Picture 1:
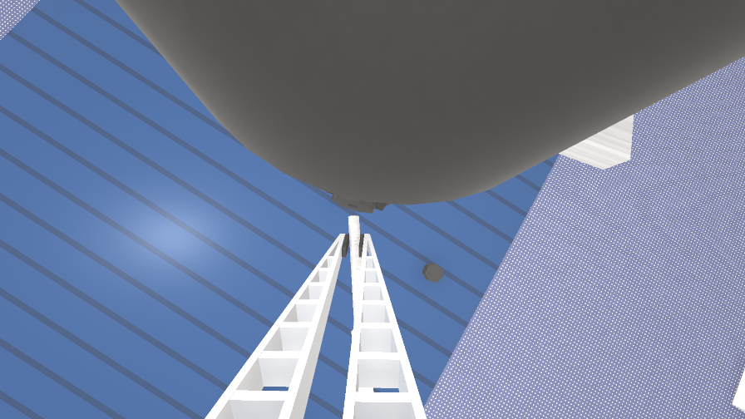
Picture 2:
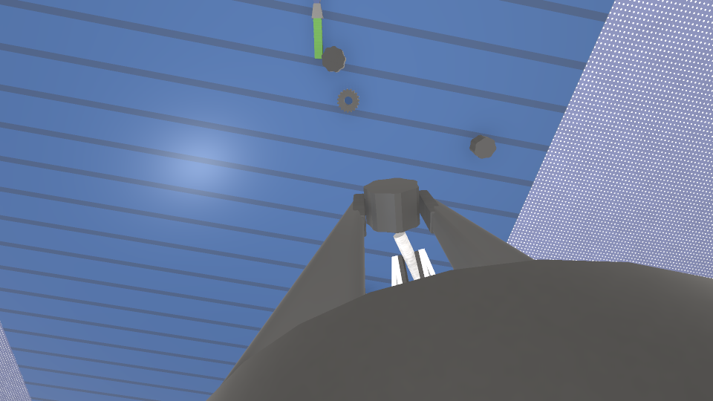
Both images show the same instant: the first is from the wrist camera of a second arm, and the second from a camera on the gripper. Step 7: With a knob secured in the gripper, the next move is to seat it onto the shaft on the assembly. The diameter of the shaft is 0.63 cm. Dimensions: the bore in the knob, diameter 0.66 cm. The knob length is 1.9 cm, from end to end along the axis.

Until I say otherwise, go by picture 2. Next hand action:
Swing the knob's rear end 20° to the left and 4° further from the camera, pivoting on its leading end. Shift the knob 1.2 mm nearer to the camera. Then guide it straight on.
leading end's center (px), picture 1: (352, 205)
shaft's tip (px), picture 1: (353, 216)
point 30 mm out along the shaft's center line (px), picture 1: (350, 168)
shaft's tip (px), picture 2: (399, 234)
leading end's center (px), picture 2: (393, 221)
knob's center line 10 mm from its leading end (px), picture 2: (392, 203)
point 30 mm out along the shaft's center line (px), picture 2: (374, 181)
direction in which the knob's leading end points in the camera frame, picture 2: [0.10, 0.95, 0.31]
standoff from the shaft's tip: 6.8 mm
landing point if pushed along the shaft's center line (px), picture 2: (398, 233)
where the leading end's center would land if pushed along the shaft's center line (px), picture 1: (353, 217)
